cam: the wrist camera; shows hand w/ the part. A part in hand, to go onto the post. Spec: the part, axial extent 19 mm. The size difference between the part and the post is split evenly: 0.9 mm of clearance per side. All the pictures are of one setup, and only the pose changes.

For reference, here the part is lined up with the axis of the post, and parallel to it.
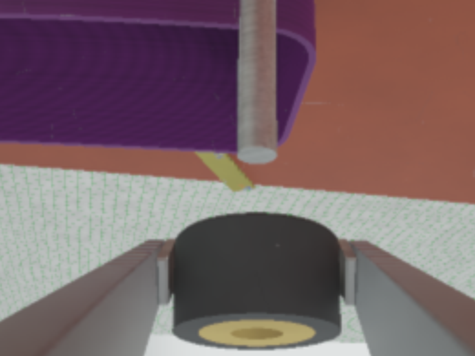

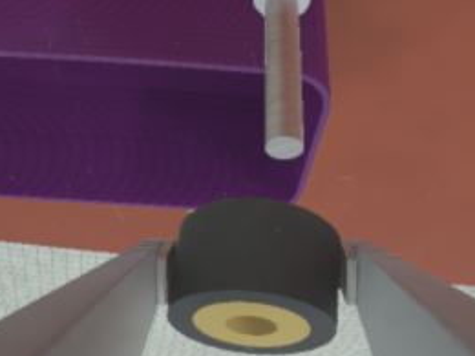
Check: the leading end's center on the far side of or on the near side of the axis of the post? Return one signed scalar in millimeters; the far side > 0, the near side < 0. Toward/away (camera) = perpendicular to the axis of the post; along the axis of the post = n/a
-1
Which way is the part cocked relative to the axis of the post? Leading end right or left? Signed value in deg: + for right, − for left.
5
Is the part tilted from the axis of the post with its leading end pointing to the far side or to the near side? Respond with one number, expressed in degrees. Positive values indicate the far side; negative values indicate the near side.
-1
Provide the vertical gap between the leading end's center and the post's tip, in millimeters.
22 mm

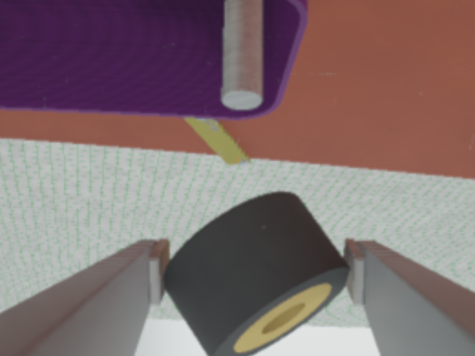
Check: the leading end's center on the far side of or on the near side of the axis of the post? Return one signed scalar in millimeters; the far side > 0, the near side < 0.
6
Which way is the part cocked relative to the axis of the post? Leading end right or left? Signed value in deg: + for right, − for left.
-32
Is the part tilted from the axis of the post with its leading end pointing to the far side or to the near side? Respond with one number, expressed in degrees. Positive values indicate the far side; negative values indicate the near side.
5
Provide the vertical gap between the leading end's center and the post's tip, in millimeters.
28 mm
